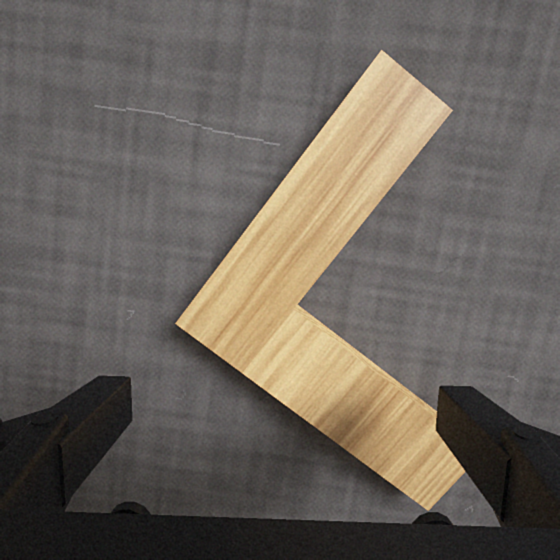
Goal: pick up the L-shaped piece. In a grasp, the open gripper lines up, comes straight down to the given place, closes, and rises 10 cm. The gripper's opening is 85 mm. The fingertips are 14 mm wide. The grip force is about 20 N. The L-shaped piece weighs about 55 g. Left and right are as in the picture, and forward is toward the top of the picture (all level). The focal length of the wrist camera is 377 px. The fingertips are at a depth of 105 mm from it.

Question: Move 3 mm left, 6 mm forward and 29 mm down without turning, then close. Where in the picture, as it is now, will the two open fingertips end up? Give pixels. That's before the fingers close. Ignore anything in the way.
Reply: (154, 346) and (395, 352)

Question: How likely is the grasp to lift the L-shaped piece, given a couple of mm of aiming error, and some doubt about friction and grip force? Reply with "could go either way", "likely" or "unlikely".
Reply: unlikely
